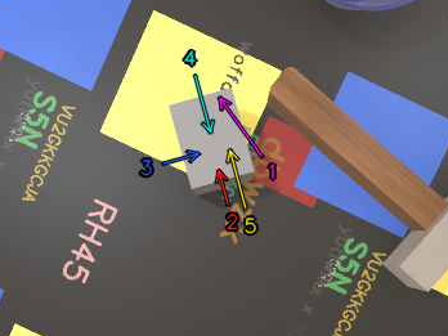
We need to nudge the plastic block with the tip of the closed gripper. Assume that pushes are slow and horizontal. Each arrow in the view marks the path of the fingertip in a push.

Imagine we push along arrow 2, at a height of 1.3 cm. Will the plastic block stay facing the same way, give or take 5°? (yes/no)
yes
